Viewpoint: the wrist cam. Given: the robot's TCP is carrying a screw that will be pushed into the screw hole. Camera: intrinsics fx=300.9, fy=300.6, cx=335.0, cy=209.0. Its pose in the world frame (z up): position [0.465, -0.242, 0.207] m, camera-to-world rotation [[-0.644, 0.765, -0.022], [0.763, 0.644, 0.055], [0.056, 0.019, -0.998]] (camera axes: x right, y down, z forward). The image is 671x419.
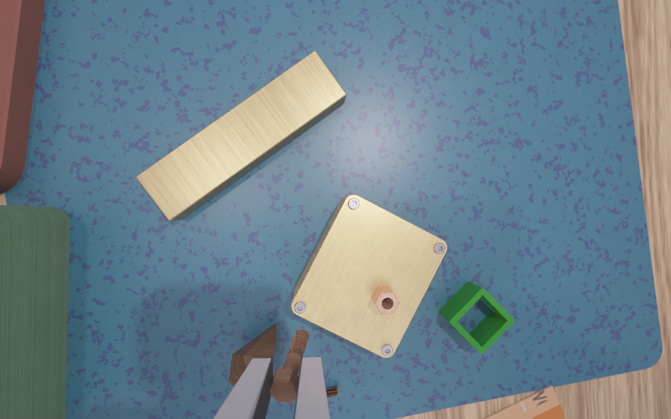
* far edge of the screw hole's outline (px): x=389, y=309
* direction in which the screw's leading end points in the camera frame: [0.13, -0.29, 0.95]
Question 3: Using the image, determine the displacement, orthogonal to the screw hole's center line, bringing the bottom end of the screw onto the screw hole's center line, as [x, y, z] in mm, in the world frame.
[-28.0, 34.0, 0.0]
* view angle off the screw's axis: 41°
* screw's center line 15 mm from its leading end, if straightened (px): x=300, y=352
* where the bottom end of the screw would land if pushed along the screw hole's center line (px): x=306, y=304
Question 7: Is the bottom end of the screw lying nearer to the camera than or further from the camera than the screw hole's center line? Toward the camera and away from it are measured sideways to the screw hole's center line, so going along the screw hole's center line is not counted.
nearer
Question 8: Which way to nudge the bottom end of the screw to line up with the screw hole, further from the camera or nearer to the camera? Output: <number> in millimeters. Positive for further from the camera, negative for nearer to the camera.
+13
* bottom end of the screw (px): x=302, y=334
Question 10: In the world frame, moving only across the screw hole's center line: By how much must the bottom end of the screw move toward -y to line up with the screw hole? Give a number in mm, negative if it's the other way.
-34
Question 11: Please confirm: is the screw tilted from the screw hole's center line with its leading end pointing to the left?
no
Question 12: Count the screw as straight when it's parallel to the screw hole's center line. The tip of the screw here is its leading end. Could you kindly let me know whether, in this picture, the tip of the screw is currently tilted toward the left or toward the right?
The tip is tilted toward the right.
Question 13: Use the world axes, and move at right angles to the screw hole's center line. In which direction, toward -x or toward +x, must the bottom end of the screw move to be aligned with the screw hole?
-x
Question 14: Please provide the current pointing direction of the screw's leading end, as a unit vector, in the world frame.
[-0.32, -0.03, -0.95]
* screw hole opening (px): x=387, y=303
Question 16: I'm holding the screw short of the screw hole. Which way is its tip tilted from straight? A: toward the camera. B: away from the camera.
A
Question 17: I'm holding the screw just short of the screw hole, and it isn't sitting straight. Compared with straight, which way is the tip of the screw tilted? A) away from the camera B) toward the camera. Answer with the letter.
B
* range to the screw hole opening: 17.4 cm
